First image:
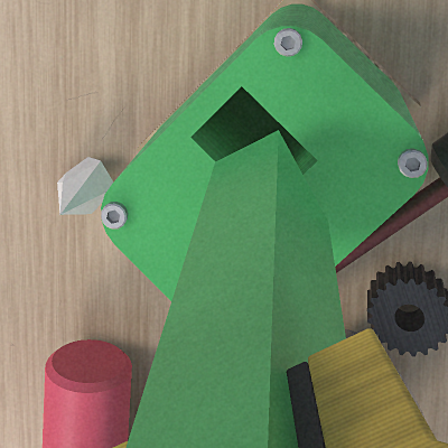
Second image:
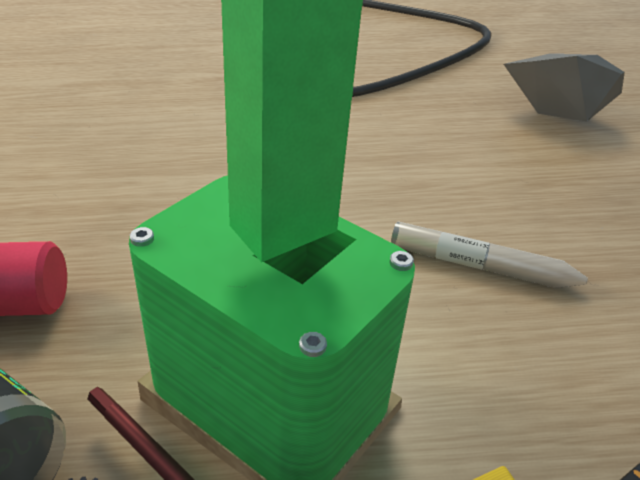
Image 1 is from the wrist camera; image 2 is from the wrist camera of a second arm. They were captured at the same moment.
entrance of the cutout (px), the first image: (253, 148)
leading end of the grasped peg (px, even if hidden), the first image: (271, 190)
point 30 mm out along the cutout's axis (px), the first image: (240, 189)
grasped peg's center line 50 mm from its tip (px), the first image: (266, 288)
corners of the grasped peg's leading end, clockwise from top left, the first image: (221, 162), (276, 135), (321, 217), (266, 244)
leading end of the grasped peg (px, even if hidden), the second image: (283, 231)
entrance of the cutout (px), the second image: (305, 247)
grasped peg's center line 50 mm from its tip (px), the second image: (290, 42)
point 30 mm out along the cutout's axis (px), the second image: (310, 150)
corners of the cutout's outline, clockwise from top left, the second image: (252, 255), (308, 214), (356, 239), (302, 284)
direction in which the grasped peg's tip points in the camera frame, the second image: [-0.07, 0.74, 0.67]
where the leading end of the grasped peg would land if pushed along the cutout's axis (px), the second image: (282, 259)
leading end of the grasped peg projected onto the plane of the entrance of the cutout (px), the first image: (274, 177)
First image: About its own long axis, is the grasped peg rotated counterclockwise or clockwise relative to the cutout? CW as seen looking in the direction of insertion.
clockwise
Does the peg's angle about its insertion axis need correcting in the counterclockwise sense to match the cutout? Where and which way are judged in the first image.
Yes.
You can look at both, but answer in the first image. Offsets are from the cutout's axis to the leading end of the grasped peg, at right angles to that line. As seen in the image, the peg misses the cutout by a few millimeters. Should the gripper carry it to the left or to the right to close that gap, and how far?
To the left, 6.0 mm
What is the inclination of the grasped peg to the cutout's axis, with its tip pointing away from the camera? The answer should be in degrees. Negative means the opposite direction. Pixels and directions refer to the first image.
1
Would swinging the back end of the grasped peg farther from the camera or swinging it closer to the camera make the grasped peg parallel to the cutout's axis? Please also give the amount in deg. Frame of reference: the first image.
farther, 1°
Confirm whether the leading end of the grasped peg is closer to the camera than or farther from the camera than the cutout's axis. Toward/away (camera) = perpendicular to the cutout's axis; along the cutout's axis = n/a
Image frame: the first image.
farther
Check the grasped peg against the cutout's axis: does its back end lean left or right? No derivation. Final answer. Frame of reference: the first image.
right
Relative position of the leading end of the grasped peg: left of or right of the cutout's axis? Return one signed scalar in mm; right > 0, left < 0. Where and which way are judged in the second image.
-5.9
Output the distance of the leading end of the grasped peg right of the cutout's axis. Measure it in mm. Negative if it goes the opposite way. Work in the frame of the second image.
-5.9
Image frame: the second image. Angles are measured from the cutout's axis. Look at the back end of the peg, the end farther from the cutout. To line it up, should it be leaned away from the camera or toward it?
Away
